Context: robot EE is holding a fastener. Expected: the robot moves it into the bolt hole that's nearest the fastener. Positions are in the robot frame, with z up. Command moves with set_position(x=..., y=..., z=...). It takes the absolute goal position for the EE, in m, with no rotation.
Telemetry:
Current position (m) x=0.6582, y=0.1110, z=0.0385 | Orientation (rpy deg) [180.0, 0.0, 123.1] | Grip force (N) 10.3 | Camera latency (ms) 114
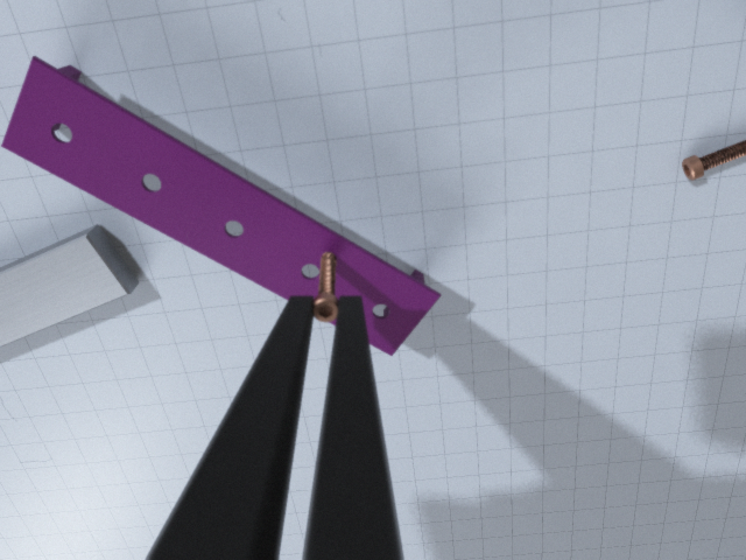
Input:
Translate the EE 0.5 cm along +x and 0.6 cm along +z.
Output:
set_position(x=0.6632, y=0.1110, z=0.0445)
